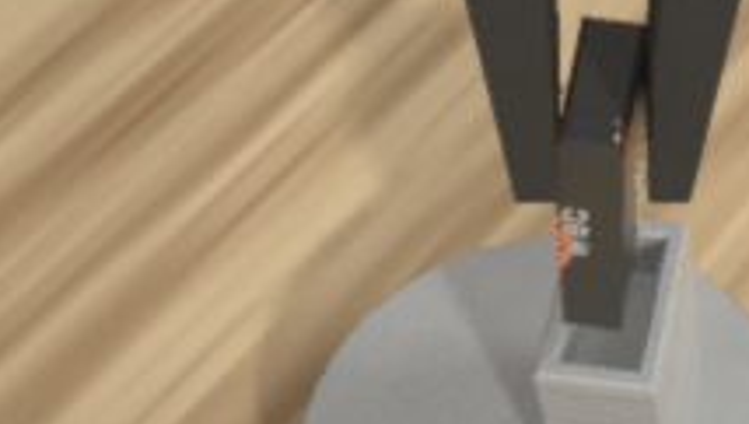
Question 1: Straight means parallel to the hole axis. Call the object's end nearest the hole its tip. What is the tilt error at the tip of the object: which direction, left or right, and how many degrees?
Left, 5°
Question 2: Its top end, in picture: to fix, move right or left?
left
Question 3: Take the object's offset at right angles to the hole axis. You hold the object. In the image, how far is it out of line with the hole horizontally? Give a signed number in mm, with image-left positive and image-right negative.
+0.6 mm
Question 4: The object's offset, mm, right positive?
-0.6 mm
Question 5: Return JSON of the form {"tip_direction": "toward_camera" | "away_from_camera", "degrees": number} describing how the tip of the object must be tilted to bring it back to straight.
{"tip_direction": "toward_camera", "degrees": 5}
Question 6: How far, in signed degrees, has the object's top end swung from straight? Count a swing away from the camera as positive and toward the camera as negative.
-5°
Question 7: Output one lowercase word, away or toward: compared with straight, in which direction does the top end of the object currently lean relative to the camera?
toward
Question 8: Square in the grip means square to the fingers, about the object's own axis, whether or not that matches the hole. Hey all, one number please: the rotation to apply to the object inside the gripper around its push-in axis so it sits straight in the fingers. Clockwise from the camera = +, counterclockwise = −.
-9°
